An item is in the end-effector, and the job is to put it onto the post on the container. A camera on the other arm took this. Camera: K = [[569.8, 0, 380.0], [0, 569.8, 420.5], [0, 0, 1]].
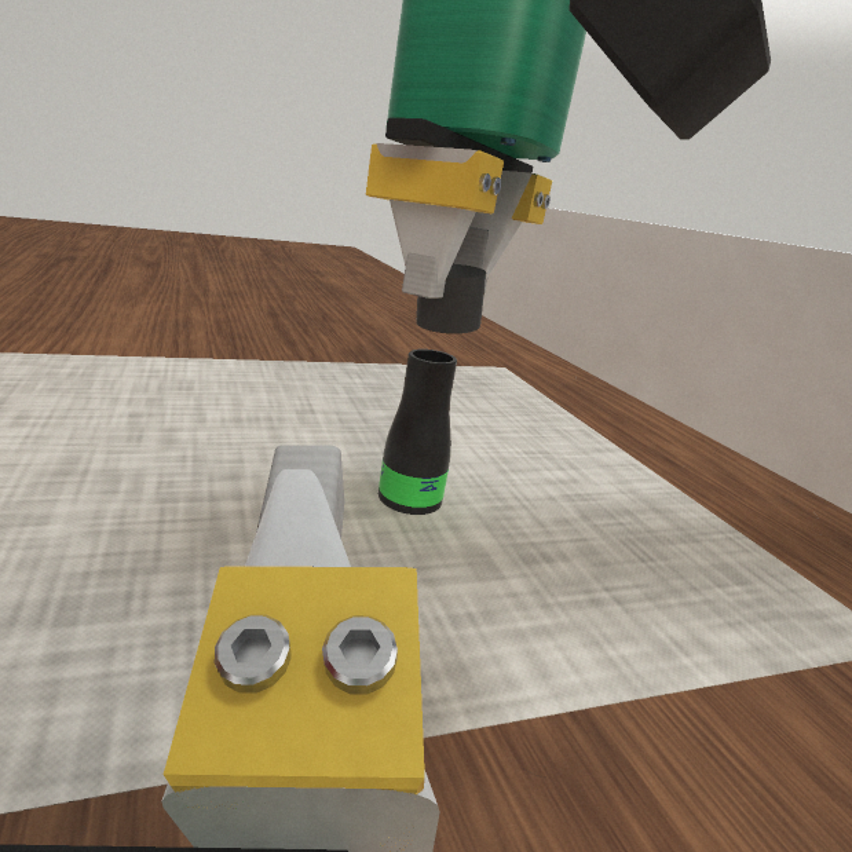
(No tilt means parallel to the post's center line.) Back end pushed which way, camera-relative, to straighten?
Away from the camera.
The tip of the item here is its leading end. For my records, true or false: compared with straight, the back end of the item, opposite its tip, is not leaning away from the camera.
True
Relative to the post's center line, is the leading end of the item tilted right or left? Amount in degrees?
Right, 5°
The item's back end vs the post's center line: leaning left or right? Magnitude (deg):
Left, 5°
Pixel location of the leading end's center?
(448, 324)
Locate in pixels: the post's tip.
(432, 356)
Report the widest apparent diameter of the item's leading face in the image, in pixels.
64 px
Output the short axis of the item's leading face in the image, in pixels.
18 px
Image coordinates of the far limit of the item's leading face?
(449, 315)
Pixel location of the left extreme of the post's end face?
(409, 352)
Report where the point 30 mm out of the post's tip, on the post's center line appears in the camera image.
(444, 283)
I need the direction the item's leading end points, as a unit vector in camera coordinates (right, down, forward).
[-0.03, 0.89, 0.45]
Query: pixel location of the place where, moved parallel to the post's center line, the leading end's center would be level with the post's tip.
(442, 357)
